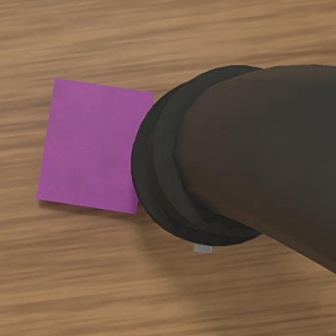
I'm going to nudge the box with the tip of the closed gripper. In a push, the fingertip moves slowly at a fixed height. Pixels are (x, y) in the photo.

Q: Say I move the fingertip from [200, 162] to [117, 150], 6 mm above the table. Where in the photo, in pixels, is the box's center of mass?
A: [95, 147]

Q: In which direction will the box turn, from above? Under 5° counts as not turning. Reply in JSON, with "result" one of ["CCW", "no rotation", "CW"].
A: {"result": "no rotation"}
